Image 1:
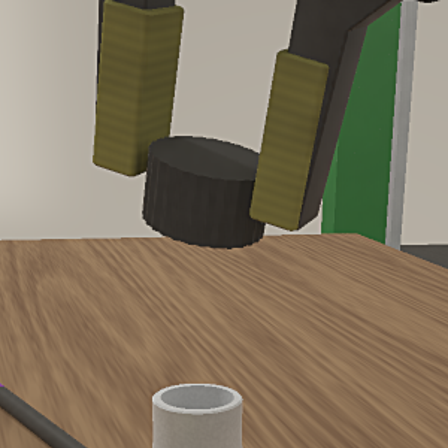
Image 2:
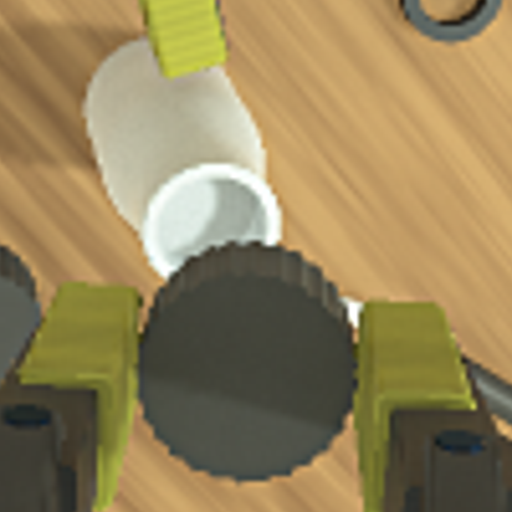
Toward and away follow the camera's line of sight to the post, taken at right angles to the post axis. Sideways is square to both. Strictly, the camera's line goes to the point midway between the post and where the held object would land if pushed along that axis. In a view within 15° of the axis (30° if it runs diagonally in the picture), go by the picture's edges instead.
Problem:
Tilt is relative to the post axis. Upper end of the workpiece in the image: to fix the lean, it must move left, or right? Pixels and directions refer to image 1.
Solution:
left
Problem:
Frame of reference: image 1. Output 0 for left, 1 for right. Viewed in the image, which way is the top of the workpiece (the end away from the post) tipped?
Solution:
1
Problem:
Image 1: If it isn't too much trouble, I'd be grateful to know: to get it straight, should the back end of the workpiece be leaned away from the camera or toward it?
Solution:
Away
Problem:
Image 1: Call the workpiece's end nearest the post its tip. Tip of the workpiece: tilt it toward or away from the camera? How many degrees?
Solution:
Toward, 13°
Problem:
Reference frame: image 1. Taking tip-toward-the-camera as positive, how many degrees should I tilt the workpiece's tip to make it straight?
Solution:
13 degrees
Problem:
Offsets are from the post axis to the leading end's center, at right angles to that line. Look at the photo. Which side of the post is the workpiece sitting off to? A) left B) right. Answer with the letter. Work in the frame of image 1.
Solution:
B
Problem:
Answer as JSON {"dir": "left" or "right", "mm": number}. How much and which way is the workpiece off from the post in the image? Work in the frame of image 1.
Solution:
{"dir": "right", "mm": 1.3}
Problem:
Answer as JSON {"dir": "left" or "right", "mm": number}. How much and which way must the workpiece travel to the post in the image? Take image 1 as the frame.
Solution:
{"dir": "left", "mm": 1.3}
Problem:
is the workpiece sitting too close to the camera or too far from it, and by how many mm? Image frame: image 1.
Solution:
too close to the camera, 3.2 mm
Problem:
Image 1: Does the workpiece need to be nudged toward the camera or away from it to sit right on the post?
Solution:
Away from it
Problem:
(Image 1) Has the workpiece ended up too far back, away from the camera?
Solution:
No
